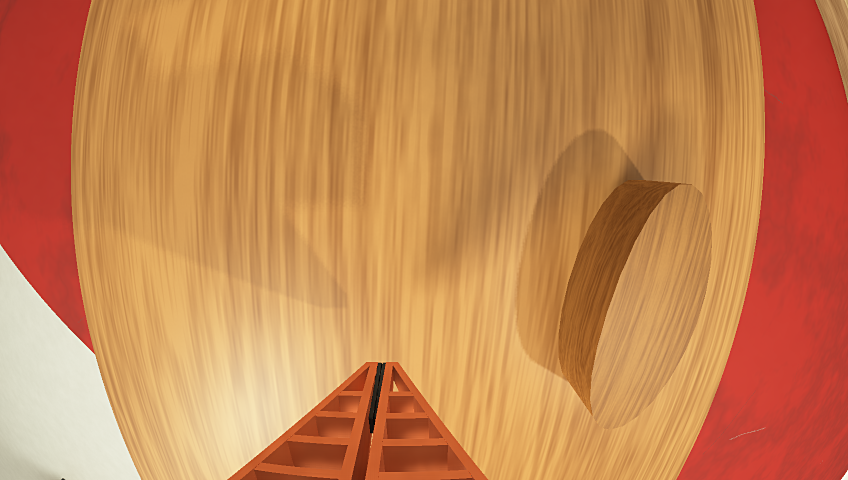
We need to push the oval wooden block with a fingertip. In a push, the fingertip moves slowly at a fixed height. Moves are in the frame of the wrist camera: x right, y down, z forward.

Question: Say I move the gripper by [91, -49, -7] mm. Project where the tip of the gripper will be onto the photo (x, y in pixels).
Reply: [684, 199]

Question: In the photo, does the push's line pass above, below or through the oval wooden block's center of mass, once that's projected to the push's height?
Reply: Above it

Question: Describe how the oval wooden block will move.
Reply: It slides, and turns clockwise by about 20° (seen from above).
